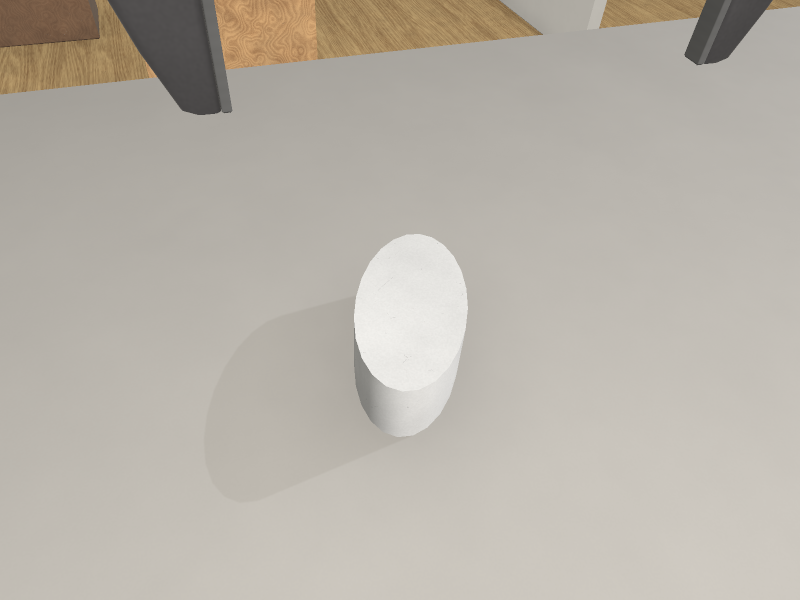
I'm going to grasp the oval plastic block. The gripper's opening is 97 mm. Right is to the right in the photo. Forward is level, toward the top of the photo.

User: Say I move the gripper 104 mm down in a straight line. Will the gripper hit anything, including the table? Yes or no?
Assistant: No
